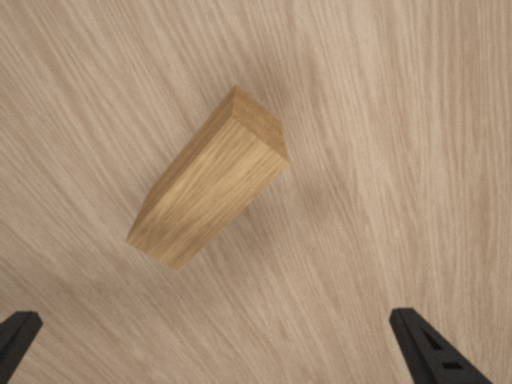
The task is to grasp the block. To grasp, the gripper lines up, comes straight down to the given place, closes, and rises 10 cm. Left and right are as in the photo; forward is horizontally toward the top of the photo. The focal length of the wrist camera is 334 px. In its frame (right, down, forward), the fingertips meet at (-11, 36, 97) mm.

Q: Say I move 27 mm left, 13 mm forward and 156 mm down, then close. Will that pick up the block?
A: No

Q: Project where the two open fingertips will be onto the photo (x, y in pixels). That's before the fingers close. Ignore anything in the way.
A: (118, 103) and (270, 103)

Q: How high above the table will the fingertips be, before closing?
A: 26 mm
